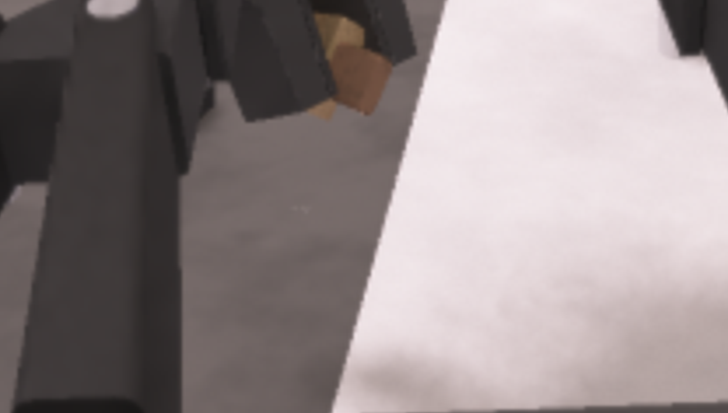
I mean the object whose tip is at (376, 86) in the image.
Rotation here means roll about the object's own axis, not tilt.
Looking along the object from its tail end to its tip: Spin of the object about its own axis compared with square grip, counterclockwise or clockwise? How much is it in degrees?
32° counterclockwise

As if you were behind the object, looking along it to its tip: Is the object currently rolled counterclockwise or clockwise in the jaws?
Counterclockwise

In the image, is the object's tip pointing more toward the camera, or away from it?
Toward

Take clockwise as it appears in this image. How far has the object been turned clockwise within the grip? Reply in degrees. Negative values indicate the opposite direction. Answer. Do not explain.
32

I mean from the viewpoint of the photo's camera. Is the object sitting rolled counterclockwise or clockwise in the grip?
Clockwise
